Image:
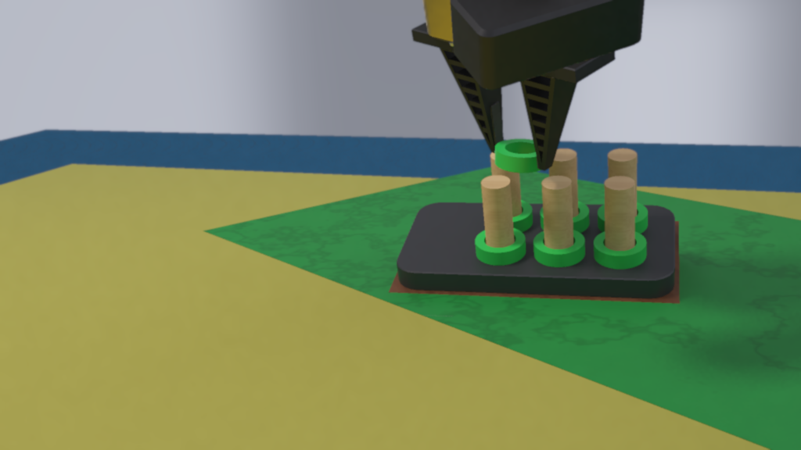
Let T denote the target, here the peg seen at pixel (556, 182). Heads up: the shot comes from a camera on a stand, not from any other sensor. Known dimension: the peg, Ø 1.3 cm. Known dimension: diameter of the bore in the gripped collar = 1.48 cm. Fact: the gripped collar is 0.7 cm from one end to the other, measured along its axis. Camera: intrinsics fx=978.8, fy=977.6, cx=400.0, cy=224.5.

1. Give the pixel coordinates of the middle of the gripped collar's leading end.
(521,163)
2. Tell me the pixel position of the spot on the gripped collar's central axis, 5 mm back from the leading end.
(521,152)
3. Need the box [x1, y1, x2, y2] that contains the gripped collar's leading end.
[494, 153, 548, 173]
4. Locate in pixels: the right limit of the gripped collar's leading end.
(548,164)
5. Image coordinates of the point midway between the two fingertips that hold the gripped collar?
(521,159)
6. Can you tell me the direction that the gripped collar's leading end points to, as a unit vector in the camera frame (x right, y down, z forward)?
[0.01, 0.90, 0.43]
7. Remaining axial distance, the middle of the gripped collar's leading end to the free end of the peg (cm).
1.2 cm
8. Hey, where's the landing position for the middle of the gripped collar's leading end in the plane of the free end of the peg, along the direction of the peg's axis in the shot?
(522,187)
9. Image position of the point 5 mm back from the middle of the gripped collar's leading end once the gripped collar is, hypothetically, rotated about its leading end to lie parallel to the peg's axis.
(520,153)
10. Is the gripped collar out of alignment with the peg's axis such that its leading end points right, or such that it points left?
left
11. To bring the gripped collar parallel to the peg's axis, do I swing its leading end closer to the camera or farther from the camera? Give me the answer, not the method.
farther
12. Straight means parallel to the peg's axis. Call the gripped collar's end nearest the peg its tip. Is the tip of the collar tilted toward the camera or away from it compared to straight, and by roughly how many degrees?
Toward the camera, 5.3°
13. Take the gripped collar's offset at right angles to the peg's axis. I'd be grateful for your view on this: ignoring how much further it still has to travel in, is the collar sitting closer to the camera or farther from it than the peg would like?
closer
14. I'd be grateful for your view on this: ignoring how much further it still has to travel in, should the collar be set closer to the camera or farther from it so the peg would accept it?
farther
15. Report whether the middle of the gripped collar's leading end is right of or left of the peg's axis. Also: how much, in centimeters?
left, 1.5 cm
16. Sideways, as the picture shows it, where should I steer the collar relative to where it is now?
Further right
